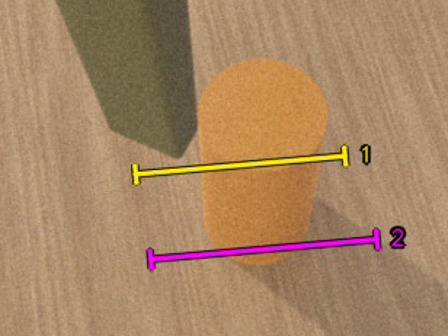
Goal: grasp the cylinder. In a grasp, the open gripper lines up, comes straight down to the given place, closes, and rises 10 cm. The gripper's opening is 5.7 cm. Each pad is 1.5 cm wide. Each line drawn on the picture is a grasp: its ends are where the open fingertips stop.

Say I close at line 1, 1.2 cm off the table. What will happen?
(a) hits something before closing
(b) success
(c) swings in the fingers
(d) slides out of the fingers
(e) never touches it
b
